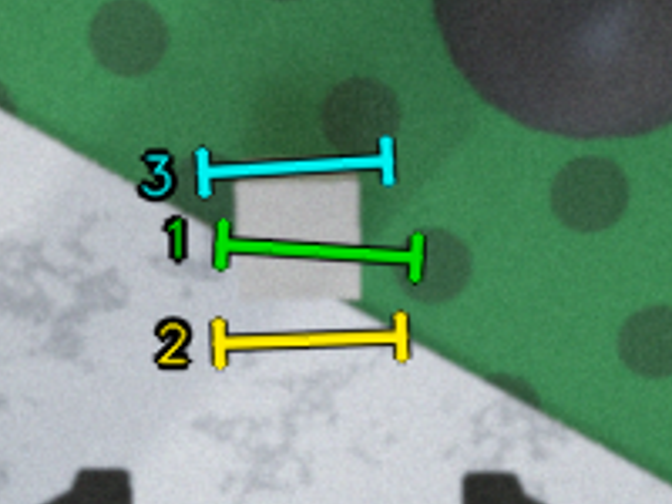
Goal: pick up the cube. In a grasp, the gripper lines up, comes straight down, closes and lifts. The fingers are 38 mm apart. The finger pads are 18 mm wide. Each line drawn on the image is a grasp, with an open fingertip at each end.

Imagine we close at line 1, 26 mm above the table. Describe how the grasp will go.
The fingers miss it, and close on air.
